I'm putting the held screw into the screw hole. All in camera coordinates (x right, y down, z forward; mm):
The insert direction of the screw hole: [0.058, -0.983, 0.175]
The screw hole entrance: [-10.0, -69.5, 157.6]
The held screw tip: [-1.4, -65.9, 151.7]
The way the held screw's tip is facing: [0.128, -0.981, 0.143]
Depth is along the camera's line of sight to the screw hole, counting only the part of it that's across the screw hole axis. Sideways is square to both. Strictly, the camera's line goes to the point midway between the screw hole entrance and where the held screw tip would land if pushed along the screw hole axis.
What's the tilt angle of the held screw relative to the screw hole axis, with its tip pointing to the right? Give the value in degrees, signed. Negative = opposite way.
4
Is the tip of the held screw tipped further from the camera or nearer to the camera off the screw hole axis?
nearer
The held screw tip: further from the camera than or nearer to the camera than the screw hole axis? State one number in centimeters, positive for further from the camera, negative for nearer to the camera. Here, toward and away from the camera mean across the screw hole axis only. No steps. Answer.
-0.59
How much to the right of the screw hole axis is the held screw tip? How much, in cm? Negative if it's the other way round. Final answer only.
0.85
